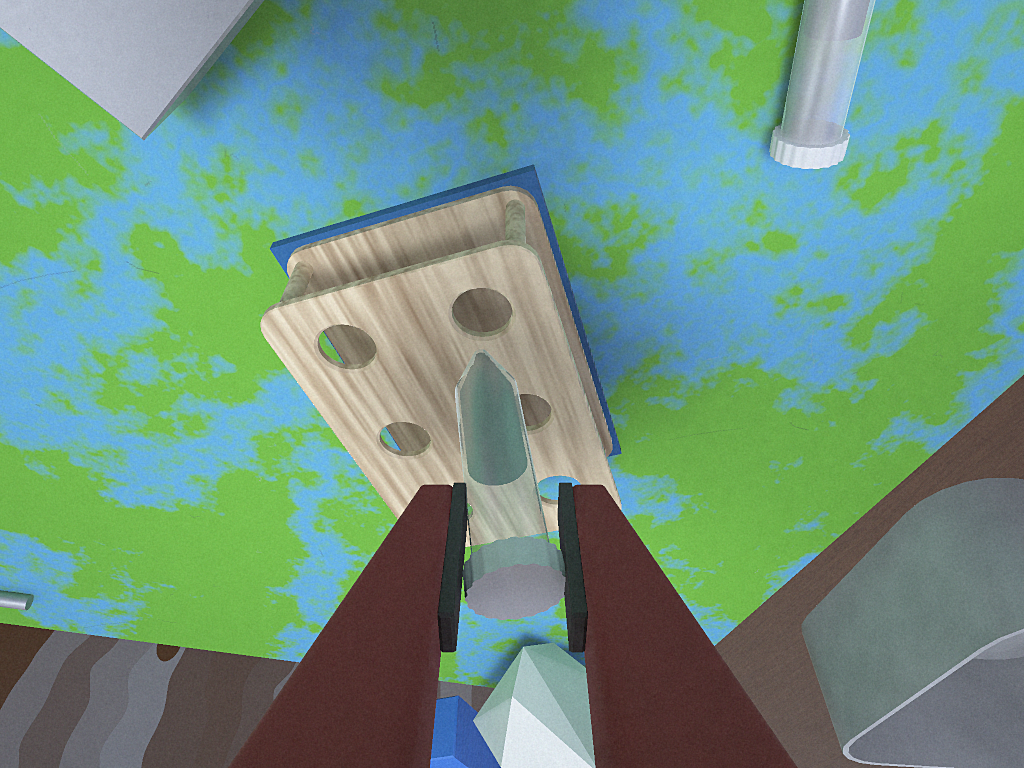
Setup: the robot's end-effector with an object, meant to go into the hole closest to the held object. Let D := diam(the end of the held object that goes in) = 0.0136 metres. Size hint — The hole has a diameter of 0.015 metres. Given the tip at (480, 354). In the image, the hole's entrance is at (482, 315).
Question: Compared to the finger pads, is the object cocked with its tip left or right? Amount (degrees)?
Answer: left, 8°
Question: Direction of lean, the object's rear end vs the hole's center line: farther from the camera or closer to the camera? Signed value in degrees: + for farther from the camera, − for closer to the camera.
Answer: -1
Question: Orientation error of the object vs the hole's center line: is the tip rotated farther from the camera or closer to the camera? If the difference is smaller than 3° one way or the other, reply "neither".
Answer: neither
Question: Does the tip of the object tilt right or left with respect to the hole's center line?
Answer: left
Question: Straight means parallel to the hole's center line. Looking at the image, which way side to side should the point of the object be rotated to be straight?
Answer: Right
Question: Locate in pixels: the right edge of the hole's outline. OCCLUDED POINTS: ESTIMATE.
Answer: (512, 316)
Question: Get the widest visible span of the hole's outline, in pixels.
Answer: 61 px
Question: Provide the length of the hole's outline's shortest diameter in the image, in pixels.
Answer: 49 px
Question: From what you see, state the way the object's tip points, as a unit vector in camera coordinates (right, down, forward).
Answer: [-0.13, -0.66, 0.73]
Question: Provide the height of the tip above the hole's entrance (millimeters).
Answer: 15.1 mm
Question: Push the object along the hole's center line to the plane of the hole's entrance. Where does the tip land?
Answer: (482, 314)
